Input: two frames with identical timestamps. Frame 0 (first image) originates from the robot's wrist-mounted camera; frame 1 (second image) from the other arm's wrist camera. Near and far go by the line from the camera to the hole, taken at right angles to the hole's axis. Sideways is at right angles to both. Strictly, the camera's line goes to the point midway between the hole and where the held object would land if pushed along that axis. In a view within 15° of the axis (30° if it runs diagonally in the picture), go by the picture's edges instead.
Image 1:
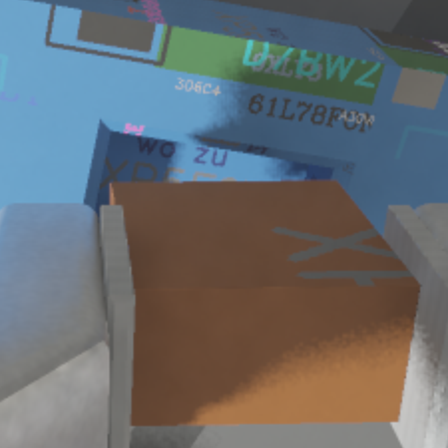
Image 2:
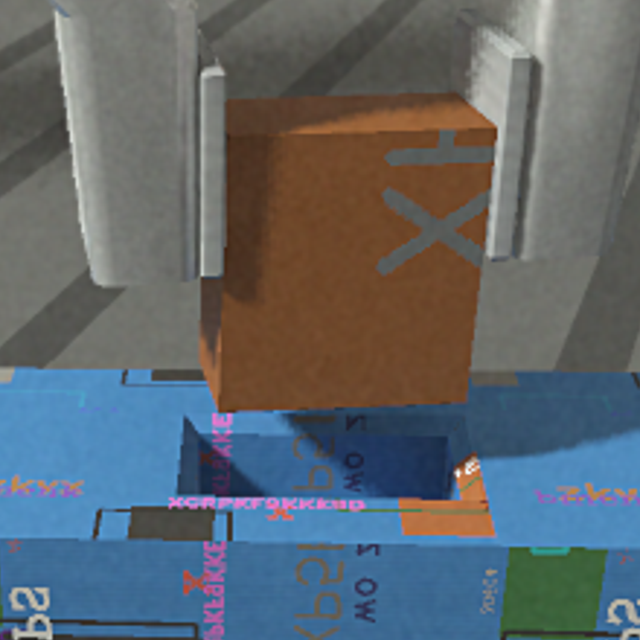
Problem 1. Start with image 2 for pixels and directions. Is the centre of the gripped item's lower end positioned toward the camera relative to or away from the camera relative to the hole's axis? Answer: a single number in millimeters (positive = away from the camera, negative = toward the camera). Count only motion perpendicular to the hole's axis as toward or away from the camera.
0.7
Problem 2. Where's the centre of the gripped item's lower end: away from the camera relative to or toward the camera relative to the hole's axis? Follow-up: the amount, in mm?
away, 0.7 mm
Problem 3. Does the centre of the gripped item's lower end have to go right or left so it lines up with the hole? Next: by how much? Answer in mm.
0.0 mm
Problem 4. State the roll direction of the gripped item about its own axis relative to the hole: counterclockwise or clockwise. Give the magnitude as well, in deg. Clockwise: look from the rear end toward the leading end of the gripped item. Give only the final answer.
counterclockwise, 10°
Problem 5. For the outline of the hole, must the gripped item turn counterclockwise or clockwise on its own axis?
clockwise
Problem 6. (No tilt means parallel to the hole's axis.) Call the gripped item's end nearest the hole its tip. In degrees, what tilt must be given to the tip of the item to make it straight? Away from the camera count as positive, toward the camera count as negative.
+2°
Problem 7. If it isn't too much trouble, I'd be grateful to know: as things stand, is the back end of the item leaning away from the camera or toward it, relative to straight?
Away
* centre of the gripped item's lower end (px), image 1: (219, 239)
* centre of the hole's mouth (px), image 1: (209, 217)
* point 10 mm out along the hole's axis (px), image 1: (221, 255)
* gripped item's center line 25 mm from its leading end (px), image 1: (269, 353)
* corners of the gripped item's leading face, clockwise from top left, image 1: (110, 182), (336, 179), (322, 294), (108, 296)
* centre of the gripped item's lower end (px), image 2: (328, 381)
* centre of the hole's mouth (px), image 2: (325, 454)
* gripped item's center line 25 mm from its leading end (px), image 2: (346, 122)
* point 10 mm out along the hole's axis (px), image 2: (329, 361)
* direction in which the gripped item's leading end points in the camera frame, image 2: [0.01, 0.87, 0.50]
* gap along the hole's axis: 7.6 mm
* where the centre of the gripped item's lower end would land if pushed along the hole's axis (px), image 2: (324, 451)
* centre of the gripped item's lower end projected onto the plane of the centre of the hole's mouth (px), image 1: (210, 211)
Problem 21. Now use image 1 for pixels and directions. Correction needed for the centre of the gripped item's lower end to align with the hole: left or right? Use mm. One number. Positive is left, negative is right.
0.3
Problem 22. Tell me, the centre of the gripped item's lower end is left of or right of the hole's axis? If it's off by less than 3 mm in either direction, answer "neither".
neither
